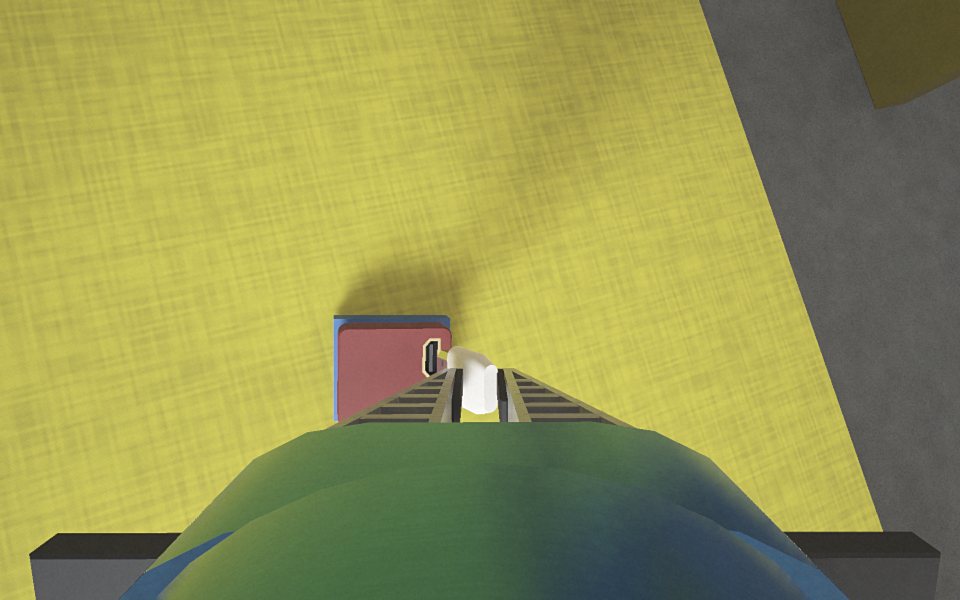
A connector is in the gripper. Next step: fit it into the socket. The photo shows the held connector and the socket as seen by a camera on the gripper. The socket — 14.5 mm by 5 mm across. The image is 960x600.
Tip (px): [441, 368]
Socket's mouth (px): [431, 358]
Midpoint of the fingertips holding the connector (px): [479, 379]
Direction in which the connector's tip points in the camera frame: [-0.58, -0.12, 0.81]
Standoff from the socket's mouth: 17 mm
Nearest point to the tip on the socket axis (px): [439, 369]
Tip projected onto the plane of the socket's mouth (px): [433, 356]

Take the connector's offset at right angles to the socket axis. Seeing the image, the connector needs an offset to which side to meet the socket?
The left

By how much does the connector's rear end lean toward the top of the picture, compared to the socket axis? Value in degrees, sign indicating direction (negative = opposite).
0

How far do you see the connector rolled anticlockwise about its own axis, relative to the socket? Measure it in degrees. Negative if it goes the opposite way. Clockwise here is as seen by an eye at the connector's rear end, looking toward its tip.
3

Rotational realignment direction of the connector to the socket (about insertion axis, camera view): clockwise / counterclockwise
clockwise
